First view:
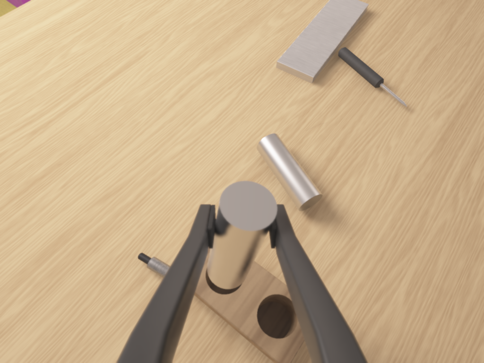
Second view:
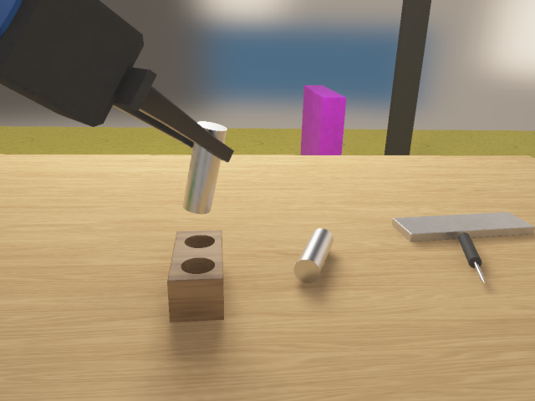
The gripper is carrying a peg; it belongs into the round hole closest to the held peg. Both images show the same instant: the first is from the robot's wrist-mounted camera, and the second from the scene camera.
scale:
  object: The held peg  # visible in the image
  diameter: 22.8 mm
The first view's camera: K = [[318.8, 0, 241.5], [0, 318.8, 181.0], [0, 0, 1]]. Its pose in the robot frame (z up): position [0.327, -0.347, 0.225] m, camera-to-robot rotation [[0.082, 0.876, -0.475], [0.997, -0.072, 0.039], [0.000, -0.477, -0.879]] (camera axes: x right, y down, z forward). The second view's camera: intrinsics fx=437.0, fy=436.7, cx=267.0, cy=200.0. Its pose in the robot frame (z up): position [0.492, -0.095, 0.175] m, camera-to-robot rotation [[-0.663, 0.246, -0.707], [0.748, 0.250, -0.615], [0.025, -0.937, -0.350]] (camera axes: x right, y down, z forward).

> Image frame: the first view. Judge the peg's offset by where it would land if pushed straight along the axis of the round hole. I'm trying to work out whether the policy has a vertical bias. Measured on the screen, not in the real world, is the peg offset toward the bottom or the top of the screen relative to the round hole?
Bottom
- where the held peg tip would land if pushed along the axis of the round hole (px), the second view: [198, 243]
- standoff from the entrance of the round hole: 32.2 mm
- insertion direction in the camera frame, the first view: [0.00, 0.48, 0.88]
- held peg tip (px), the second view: [196, 207]
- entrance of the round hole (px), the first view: [225, 274]
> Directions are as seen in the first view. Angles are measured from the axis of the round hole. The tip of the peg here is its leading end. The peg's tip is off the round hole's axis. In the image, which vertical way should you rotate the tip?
Up
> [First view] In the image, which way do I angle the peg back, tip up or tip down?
Tip up
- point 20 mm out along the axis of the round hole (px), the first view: [223, 266]
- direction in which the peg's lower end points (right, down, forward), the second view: [-0.23, 0.90, 0.36]
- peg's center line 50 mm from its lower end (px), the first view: [241, 226]
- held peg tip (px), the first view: [227, 268]
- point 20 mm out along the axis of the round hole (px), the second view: [199, 219]
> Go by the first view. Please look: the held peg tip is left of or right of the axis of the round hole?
right
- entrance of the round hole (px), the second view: [199, 241]
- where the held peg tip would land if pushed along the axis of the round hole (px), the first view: [229, 280]
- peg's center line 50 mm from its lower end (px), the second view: [208, 148]
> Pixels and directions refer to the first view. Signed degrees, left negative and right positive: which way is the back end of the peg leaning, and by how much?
+9°
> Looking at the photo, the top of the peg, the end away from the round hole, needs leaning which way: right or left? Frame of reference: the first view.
left
